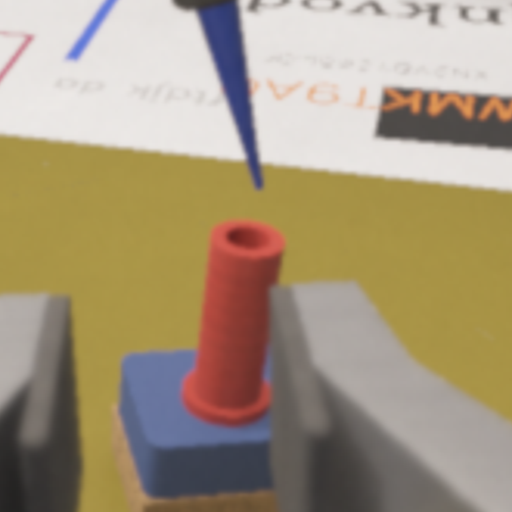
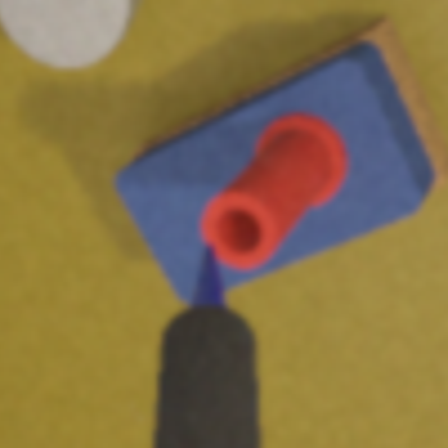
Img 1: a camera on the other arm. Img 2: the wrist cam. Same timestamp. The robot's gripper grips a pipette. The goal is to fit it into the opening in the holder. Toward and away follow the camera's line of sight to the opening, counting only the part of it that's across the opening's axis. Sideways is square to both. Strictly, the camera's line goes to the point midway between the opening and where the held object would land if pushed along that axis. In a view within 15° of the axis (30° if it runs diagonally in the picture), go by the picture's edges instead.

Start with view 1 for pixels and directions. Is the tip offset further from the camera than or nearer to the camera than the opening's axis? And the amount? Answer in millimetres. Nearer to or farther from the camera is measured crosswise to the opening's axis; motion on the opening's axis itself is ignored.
1.6 mm nearer

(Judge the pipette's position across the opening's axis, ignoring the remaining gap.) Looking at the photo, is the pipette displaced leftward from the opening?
No

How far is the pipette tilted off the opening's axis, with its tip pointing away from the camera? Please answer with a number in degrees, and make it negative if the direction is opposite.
-5

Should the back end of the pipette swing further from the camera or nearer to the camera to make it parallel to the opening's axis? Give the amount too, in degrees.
5 deg nearer

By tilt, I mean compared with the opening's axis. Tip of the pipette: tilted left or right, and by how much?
Right by 20°
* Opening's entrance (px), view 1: [247, 237]
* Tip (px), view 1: [260, 188]
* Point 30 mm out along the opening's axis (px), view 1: [270, 70]
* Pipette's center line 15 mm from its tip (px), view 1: [239, 101]
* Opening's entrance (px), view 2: [239, 231]
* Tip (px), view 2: [209, 247]
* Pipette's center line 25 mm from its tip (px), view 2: [208, 321]
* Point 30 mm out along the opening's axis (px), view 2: [170, 309]
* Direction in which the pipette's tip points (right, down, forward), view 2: [0.01, -0.61, 0.79]
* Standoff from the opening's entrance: 10.4 mm
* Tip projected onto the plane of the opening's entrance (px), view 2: [232, 222]
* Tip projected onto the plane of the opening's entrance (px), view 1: [252, 242]
